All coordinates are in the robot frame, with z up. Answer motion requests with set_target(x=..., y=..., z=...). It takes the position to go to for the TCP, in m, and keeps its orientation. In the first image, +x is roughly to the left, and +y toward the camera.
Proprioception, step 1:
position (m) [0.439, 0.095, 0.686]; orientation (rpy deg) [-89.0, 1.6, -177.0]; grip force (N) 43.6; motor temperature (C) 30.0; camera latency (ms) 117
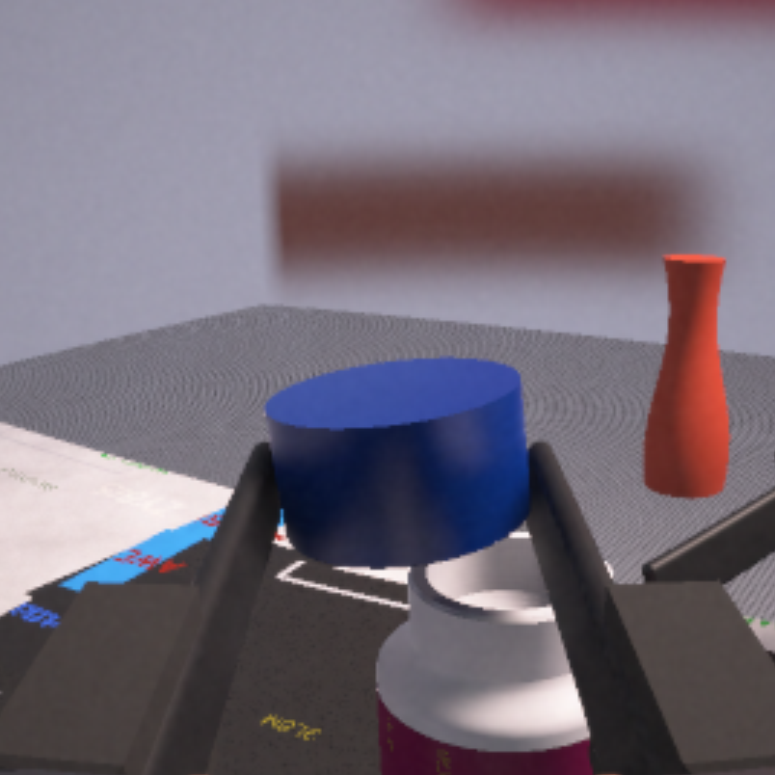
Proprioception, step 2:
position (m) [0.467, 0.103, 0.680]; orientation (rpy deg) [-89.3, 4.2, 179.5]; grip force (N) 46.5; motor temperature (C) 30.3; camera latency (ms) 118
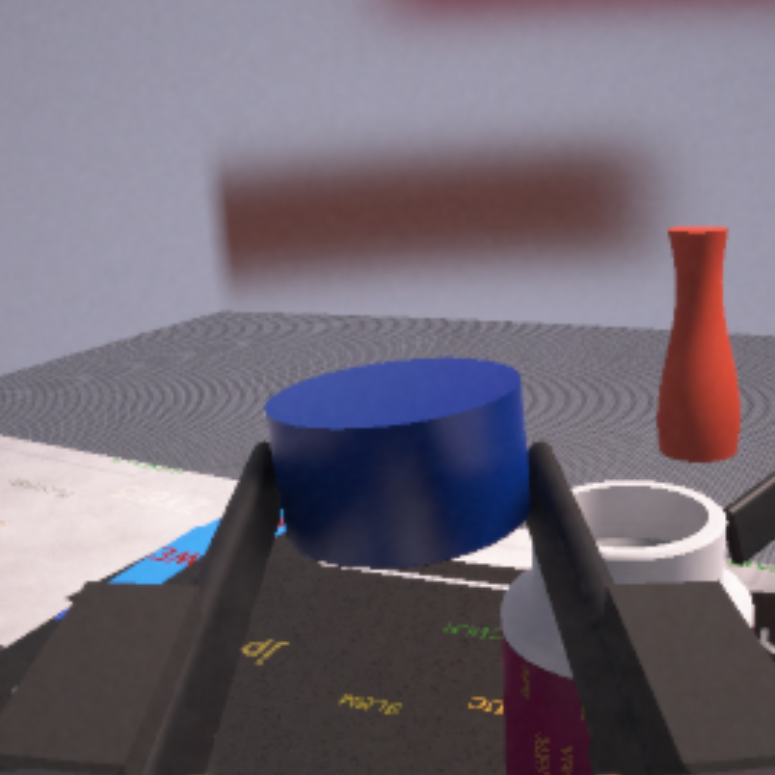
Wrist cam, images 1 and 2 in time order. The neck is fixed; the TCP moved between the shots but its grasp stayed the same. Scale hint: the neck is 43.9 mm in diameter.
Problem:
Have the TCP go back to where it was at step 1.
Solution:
set_target(x=0.439, y=0.095, z=0.686)

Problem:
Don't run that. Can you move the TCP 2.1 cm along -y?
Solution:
set_target(x=0.467, y=0.082, z=0.680)
